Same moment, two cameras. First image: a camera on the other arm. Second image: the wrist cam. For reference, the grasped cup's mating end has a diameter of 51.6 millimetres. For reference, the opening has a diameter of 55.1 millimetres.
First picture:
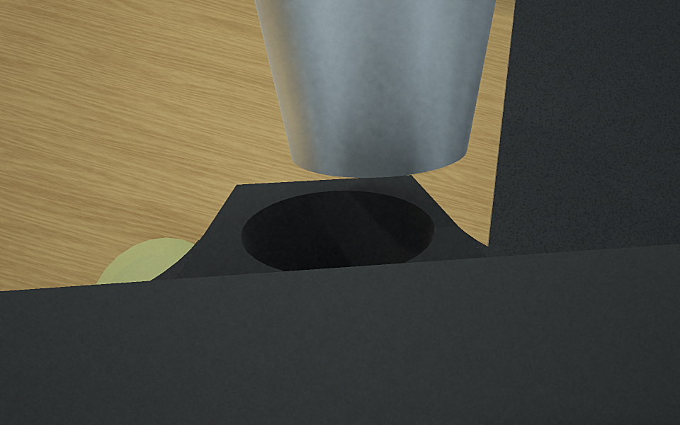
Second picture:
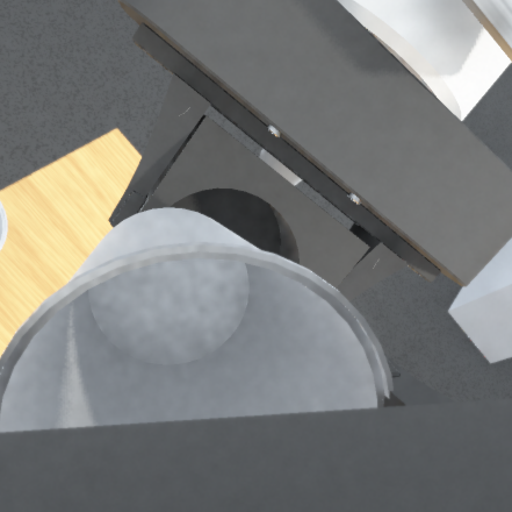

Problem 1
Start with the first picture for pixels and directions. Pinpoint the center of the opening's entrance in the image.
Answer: [337, 222]
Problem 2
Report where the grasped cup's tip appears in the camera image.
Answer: [376, 148]
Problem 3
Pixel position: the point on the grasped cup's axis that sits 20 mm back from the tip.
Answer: [374, 77]
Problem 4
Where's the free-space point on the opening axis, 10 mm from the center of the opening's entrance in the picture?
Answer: [336, 190]
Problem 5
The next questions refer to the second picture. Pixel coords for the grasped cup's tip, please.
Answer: [170, 291]
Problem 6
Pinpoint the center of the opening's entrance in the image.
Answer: [221, 269]
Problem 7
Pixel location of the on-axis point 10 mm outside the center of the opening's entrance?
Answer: [224, 278]
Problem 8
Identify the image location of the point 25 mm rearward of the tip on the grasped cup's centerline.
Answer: [175, 320]
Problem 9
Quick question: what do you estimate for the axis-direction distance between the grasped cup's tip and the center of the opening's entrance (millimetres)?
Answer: 19 mm
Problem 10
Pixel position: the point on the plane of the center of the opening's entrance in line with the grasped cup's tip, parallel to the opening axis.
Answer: [170, 274]
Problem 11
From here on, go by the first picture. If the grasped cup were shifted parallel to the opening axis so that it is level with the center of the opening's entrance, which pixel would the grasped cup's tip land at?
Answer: [376, 205]
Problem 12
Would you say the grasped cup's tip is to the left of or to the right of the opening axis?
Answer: right
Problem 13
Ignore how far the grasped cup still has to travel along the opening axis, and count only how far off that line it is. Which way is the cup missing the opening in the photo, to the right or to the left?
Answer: It's missing it to the right.
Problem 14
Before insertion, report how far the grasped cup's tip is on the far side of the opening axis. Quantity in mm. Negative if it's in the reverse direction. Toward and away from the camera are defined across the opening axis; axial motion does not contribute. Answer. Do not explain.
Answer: 13
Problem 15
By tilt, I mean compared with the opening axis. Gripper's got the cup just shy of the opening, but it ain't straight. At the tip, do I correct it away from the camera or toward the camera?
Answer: Toward
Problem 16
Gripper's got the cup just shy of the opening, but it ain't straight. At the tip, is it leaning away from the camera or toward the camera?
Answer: Away
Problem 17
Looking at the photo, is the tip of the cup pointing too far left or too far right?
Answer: It's pointing too far right.
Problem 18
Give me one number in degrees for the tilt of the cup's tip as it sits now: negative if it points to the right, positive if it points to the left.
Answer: -2.2°
